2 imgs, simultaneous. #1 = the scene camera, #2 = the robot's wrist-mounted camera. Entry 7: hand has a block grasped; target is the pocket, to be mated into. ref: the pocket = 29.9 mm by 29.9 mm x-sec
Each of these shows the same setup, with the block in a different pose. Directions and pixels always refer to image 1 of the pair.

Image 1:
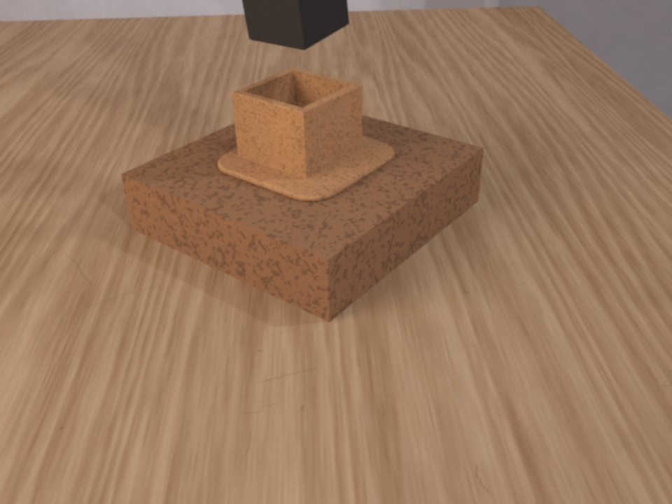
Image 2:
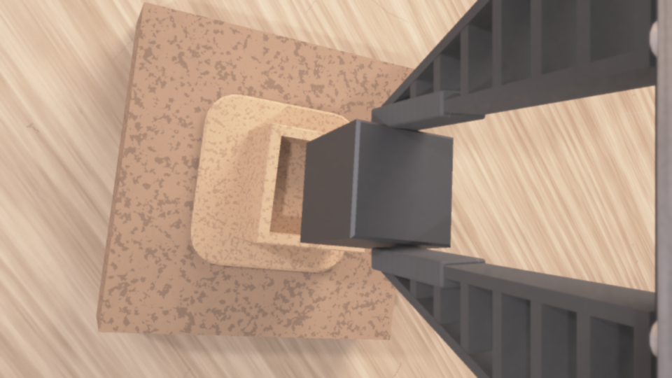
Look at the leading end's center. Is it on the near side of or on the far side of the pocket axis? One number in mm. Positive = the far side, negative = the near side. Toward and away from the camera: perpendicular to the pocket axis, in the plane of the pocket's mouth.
1

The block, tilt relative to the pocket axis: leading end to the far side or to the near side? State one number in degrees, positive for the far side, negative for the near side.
4

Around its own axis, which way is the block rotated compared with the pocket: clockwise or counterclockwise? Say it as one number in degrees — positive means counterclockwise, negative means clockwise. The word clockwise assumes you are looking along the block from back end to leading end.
1

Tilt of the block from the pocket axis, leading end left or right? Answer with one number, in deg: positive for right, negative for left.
5

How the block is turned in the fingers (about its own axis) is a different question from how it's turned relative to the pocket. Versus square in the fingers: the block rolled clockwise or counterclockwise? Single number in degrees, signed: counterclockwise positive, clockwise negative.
-7

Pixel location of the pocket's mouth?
x=297, y=88

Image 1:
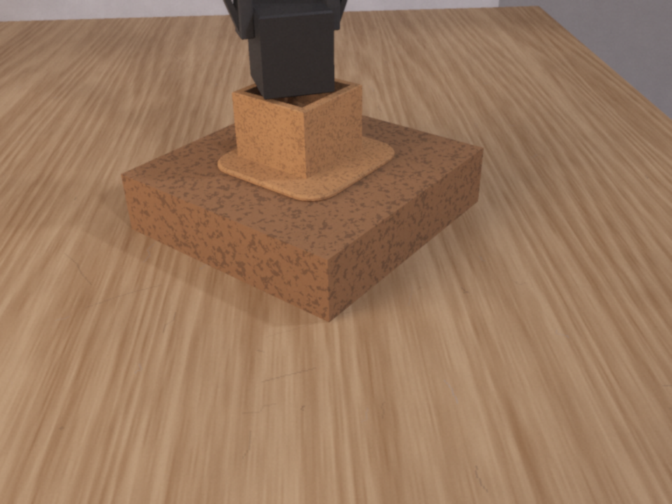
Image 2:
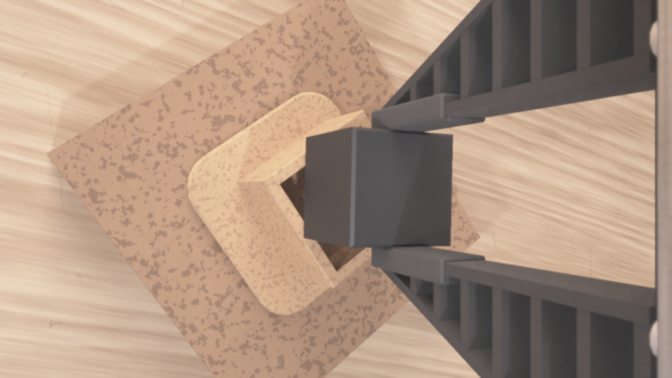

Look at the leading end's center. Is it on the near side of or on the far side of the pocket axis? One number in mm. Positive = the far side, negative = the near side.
-1

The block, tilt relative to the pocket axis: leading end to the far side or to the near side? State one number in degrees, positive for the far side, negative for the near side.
0

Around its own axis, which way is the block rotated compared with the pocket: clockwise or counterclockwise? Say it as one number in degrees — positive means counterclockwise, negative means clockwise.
-36

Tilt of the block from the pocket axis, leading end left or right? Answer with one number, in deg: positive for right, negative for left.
0

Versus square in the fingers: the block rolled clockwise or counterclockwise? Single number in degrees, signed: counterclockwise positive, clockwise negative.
-1

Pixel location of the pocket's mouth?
x=297, y=88
